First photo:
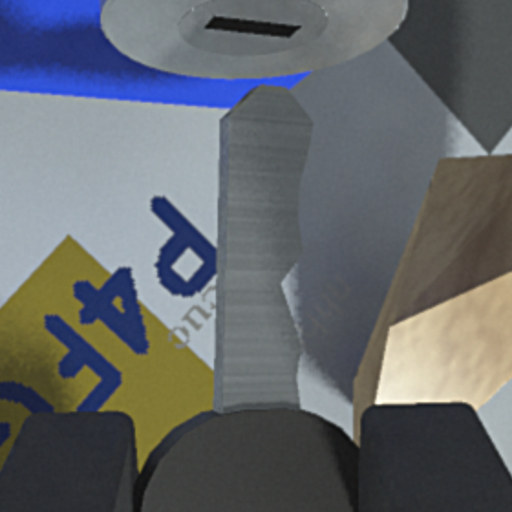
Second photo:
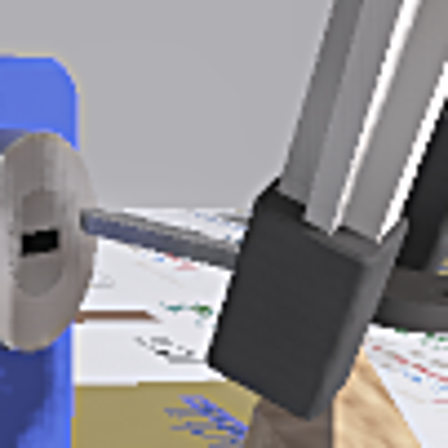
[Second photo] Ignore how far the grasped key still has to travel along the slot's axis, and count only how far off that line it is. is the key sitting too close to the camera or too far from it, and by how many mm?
too close to the camera, 0.7 mm

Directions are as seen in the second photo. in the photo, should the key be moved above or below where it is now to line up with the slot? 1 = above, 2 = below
2

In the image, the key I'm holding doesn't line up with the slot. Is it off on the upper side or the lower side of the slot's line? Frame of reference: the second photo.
upper

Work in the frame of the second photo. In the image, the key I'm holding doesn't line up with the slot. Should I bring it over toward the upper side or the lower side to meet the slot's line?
lower

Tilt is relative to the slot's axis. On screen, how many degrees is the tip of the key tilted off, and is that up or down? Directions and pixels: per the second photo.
8°, up

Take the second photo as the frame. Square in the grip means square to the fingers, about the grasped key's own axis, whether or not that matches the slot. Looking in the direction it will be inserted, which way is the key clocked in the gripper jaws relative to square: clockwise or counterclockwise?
Clockwise

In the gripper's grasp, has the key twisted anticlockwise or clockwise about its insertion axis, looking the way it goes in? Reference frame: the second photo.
Clockwise

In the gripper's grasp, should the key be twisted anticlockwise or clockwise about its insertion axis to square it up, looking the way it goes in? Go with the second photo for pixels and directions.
Anticlockwise
